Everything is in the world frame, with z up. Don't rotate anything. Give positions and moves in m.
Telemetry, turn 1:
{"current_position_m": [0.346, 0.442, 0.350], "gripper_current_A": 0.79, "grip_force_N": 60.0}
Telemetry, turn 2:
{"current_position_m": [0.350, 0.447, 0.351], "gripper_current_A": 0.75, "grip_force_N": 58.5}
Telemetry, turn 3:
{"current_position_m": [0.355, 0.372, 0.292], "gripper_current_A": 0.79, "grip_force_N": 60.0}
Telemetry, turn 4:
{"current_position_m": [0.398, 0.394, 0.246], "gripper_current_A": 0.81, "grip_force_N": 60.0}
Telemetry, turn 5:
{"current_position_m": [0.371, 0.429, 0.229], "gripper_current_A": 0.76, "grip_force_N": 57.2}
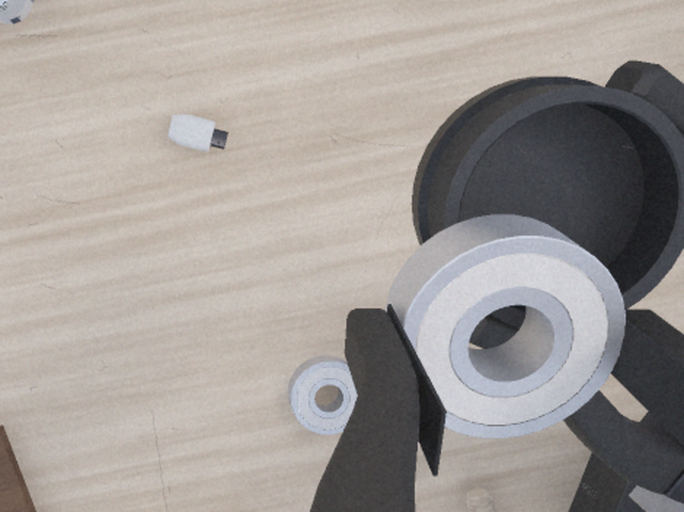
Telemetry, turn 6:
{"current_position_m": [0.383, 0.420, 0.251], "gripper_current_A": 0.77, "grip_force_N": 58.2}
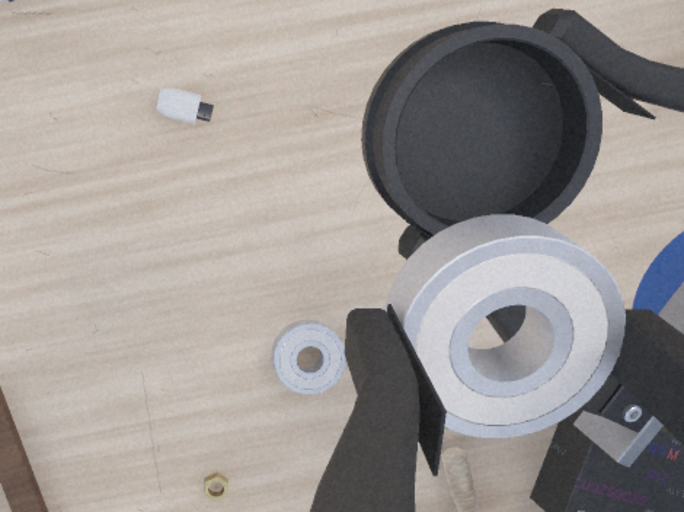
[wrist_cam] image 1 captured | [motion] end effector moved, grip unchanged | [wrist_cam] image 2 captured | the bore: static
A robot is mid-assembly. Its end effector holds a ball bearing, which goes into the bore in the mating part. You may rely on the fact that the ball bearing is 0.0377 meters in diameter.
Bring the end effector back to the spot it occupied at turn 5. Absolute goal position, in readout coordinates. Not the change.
[0.371, 0.429, 0.229]
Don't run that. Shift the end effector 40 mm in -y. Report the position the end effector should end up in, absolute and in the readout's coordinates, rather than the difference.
[0.383, 0.380, 0.251]
